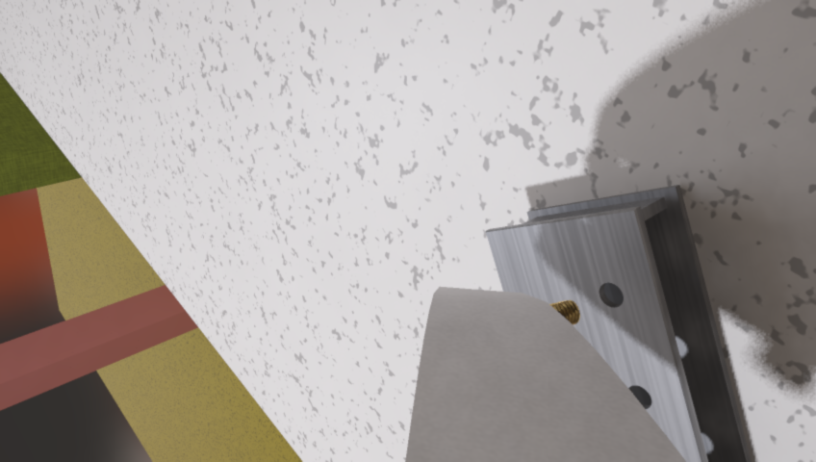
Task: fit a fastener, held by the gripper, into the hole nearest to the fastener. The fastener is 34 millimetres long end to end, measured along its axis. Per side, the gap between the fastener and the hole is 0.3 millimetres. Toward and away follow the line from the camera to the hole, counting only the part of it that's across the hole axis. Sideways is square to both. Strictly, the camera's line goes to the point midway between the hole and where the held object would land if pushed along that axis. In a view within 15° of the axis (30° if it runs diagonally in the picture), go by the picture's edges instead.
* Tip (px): (572, 311)
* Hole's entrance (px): (611, 295)
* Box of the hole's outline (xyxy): [599, 282, 623, 307]
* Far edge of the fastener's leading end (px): (566, 316)
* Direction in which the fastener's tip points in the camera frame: [0.91, -0.14, 0.39]
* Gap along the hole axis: 1.52 cm
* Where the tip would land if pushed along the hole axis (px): (606, 289)

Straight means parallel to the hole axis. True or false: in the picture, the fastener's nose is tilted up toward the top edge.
False

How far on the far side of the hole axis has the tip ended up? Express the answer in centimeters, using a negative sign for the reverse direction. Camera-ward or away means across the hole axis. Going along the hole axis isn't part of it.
0.01
